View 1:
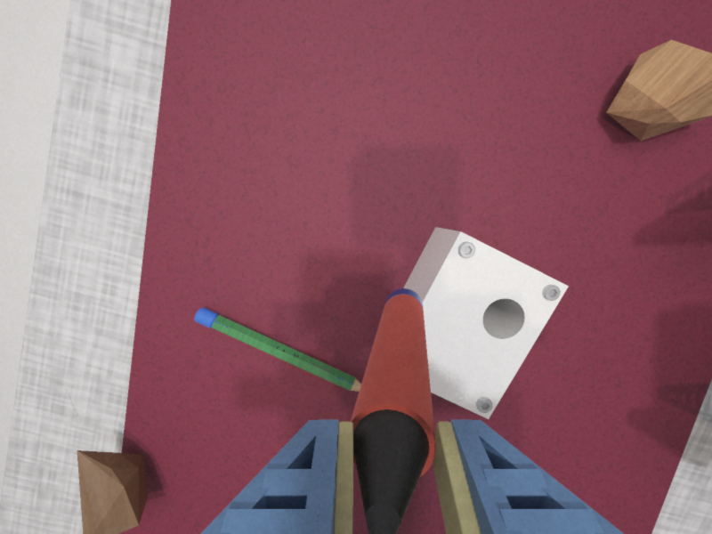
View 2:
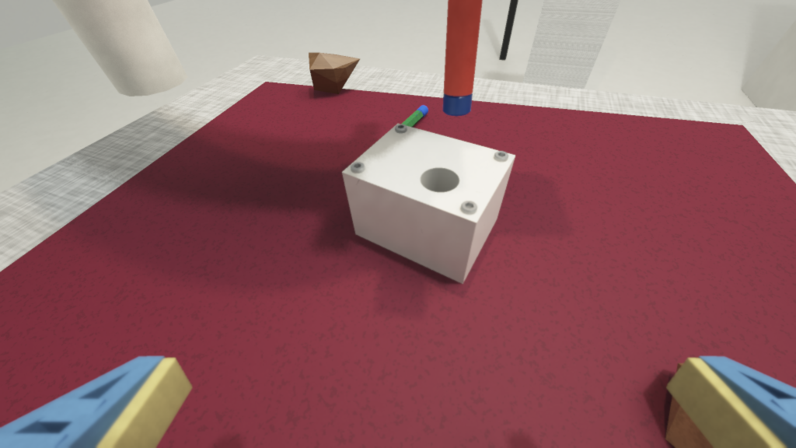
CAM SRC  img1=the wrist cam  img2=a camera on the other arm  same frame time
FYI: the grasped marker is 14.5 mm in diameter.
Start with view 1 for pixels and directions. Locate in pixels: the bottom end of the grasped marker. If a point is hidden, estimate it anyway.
[404, 305]
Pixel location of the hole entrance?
[503, 318]
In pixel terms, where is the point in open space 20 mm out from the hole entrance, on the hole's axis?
[526, 335]
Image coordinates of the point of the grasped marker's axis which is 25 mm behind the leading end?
[401, 327]
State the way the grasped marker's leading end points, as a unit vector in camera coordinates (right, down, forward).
[0.16, -0.17, 0.97]
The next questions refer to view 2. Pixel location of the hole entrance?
[439, 179]
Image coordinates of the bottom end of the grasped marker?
[456, 112]
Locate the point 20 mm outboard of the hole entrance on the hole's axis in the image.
[442, 140]
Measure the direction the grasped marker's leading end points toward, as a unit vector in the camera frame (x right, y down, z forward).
[0.04, 0.79, 0.61]
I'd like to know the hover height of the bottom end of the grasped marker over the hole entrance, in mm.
9.9
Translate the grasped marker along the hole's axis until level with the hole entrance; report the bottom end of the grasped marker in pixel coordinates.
[454, 129]
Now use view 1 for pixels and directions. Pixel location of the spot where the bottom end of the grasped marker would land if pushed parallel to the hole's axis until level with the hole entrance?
[400, 299]
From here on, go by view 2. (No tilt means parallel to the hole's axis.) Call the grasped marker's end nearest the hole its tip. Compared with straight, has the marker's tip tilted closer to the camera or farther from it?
Closer to the camera.
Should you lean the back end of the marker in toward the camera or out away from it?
toward
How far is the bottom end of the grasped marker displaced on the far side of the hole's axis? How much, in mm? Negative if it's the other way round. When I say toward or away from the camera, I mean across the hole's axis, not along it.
44.1
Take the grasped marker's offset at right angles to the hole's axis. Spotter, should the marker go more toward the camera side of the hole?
Yes
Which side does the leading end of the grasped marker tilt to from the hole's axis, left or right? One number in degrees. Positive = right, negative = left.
1.7
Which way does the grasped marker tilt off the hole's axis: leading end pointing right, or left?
right
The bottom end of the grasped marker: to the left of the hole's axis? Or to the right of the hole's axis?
right
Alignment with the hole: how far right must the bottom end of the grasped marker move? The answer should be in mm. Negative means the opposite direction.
-4.9
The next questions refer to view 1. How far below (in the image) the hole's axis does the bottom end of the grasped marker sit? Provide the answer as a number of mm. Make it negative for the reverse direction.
-8.3
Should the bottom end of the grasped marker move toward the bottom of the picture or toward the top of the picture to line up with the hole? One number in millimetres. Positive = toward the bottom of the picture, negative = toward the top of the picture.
8.3
